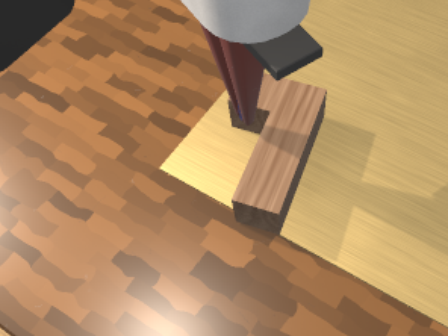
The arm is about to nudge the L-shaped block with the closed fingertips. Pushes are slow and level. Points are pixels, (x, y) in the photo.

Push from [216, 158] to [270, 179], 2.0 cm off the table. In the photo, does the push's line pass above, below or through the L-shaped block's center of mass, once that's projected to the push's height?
Below it

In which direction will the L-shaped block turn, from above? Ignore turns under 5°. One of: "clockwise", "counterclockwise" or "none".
counterclockwise
